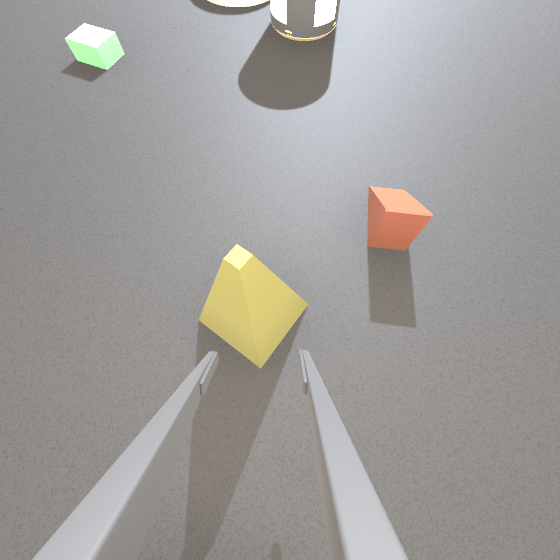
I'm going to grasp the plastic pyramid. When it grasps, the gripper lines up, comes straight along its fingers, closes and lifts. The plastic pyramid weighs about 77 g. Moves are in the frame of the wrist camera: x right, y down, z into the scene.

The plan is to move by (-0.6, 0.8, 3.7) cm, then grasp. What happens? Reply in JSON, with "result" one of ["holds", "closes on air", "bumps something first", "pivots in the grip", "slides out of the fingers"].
{"result": "slides out of the fingers"}

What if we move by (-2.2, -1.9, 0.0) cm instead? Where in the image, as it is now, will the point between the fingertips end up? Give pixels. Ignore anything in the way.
(210, 312)

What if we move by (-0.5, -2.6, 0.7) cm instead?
(248, 295)

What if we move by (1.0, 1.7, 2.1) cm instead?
(280, 378)

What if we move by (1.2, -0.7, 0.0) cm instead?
(286, 339)

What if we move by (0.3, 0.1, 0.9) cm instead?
(266, 352)

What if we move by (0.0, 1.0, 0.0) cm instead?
(258, 377)

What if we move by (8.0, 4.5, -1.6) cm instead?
(458, 478)
